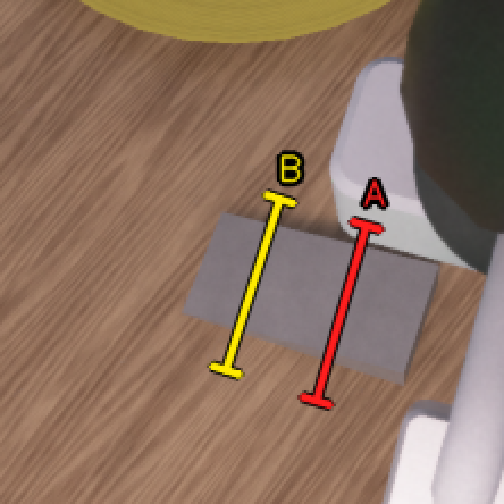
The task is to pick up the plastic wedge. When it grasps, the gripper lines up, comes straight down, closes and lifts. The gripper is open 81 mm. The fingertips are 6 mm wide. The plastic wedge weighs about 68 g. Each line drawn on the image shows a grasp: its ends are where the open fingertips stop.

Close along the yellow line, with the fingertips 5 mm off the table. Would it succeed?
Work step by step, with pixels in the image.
Open fingertips: (226, 370) and (279, 199)
Way in: clear.
The fingers overlap it by 4 mm from their tips.
Width at the pads: 49 mm
Once gripped, the pads press on it head-on.
Weight: about 68 g
Center of mass: (339, 301), 40 mm horizontally from the middle of where it's gripped
The pads can hold that.
Answer: Yes
